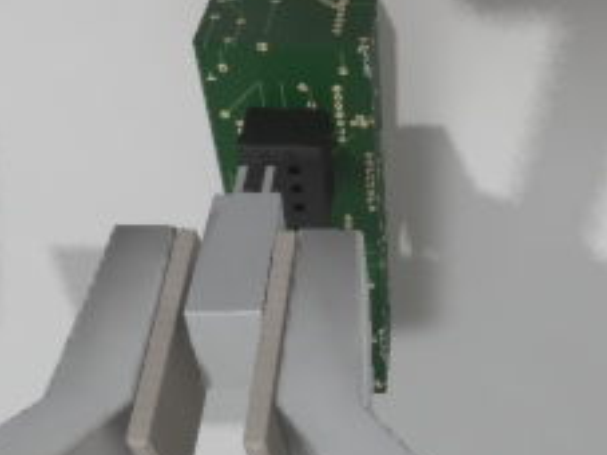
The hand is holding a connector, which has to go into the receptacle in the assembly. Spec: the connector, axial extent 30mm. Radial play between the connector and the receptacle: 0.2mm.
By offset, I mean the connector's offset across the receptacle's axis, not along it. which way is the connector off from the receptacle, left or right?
left
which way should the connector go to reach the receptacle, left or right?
right
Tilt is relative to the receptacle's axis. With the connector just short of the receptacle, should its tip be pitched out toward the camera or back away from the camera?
Out toward the camera
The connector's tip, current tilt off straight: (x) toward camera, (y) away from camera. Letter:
y
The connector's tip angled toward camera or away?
away
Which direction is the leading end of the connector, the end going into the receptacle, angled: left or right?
left
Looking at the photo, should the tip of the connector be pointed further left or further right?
It should be pointed further right.
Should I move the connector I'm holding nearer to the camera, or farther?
I should move it farther.
